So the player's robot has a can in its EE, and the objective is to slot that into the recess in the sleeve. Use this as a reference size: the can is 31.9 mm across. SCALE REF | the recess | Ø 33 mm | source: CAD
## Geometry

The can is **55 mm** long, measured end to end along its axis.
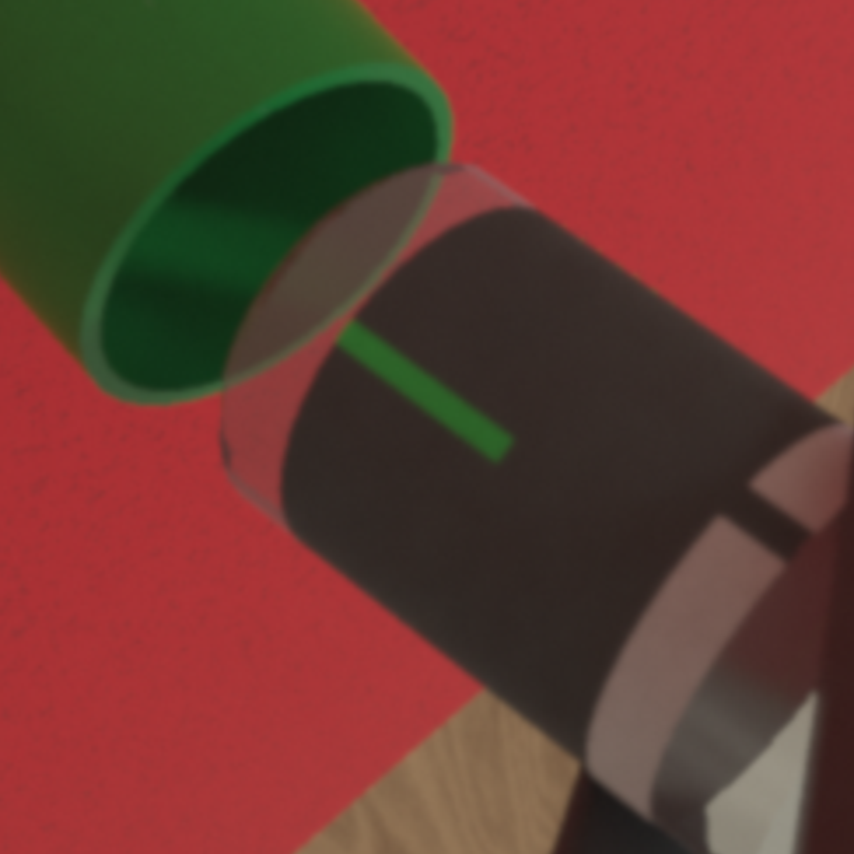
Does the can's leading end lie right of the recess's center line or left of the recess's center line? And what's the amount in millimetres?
0.0 mm

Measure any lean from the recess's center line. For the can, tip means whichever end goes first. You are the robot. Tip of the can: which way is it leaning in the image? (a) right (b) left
b

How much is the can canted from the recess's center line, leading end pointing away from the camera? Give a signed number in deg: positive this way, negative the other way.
6

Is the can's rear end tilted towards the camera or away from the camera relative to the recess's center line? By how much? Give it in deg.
6 degrees towards

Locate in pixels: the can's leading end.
(356, 328)

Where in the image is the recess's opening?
(277, 243)

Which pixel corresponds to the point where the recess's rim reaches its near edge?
(201, 161)

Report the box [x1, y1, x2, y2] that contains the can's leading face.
[221, 173, 477, 474]

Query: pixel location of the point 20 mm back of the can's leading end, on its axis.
(545, 468)

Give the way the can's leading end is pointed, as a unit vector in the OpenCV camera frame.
[-0.78, -0.57, 0.24]

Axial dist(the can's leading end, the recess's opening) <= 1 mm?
no

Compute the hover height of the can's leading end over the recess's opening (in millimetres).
9.8

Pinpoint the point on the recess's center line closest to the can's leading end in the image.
(356, 328)

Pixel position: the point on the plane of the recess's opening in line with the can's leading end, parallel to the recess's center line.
(276, 242)

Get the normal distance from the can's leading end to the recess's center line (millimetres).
0.1

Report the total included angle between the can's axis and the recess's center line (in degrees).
11
